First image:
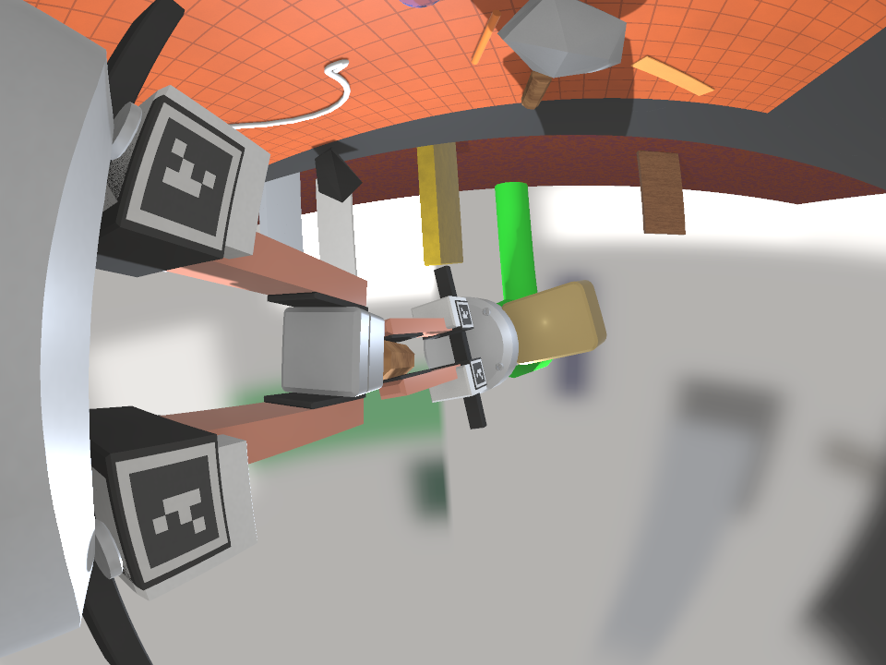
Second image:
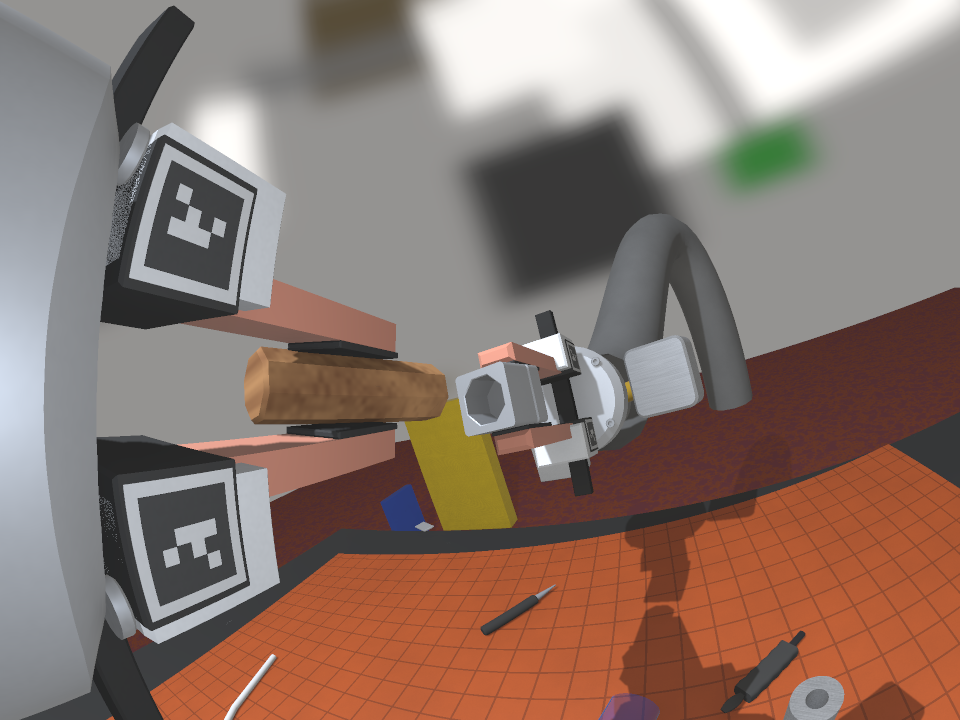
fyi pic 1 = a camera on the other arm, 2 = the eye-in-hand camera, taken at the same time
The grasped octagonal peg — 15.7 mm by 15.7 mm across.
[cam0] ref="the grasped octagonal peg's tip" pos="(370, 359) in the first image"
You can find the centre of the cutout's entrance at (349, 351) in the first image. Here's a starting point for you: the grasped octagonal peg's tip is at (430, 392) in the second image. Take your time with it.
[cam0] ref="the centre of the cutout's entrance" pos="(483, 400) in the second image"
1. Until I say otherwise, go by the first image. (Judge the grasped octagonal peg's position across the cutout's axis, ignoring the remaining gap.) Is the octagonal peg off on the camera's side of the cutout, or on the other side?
the other side
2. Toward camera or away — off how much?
1 mm away from the camera.
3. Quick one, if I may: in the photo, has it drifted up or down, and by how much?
Down, 3 mm
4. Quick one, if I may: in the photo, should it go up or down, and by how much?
Up, 3 mm
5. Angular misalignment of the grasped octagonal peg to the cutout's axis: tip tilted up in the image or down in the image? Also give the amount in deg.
Up, 0.7°
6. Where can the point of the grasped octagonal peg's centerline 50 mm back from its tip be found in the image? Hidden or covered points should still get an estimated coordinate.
(398, 359)
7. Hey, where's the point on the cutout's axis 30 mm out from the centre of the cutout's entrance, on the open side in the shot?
(376, 352)
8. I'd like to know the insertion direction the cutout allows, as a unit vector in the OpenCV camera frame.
[-0.09, -0.06, -0.99]
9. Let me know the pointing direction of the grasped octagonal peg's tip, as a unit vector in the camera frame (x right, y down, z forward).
[-0.09, -0.08, -0.99]
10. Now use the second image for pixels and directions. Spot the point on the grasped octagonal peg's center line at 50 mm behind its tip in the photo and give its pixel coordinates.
(268, 386)
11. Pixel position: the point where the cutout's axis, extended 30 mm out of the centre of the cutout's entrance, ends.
(418, 401)
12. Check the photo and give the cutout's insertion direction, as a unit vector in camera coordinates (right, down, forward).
[0.62, 0.07, 0.78]
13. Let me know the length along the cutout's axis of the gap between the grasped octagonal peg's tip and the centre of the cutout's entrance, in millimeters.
24 mm
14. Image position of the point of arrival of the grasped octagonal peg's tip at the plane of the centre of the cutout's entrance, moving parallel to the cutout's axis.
(480, 392)
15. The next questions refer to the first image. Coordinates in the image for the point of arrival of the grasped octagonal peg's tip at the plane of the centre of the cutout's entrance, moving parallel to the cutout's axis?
(347, 360)
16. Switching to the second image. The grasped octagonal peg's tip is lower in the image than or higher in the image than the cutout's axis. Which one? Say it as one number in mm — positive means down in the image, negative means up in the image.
-3
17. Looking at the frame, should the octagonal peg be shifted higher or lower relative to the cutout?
Lower
